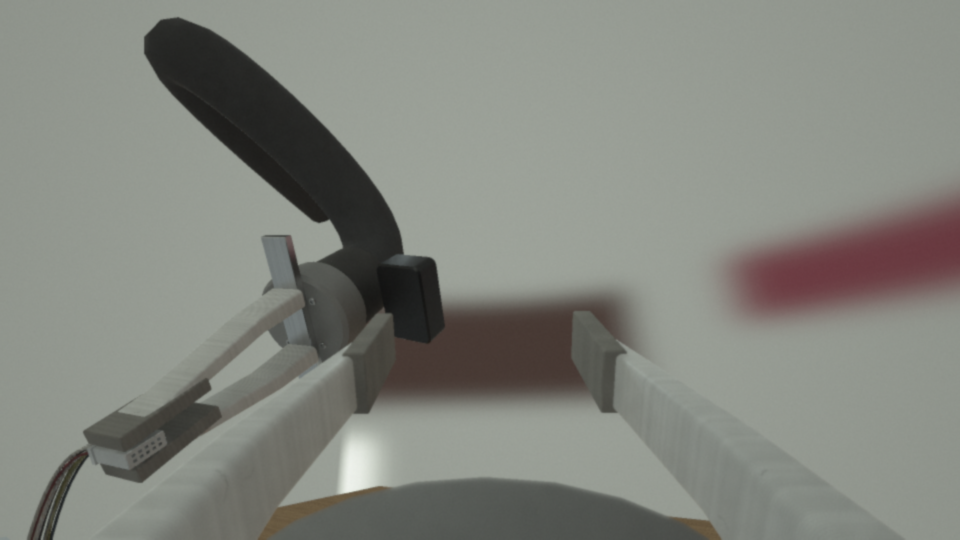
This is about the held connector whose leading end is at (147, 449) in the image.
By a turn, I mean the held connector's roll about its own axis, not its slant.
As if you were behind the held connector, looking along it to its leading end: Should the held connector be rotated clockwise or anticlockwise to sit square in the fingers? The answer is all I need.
Clockwise

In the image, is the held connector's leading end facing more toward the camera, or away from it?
Toward

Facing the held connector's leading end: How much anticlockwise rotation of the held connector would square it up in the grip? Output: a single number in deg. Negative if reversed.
+6

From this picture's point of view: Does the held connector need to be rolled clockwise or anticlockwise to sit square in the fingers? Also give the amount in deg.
6° anticlockwise

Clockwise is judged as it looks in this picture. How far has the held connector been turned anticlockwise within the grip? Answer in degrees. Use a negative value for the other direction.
-6
